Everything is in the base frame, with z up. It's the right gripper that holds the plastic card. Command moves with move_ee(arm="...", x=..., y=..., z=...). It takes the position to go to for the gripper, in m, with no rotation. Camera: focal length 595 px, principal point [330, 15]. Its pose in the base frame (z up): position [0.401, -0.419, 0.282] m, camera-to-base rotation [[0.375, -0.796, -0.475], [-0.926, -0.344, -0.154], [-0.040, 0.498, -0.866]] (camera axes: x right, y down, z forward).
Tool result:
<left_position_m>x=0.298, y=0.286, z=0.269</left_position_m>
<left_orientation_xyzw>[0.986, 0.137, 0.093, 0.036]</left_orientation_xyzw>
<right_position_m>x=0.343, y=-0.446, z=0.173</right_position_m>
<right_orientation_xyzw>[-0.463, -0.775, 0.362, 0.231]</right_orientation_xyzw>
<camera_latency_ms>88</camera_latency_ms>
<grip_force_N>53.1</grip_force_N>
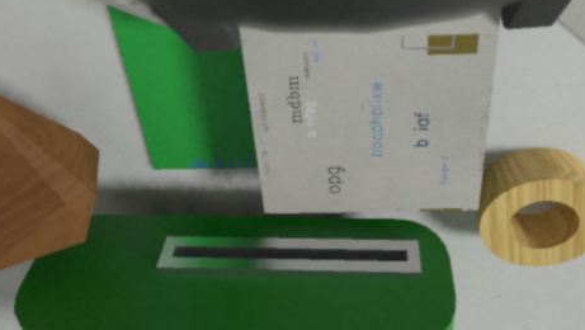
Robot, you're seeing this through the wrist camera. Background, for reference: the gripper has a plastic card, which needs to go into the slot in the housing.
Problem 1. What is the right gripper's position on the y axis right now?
-0.446 m
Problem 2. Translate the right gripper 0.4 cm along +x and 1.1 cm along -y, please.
move_ee(arm="right", x=0.347, y=-0.457, z=0.173)
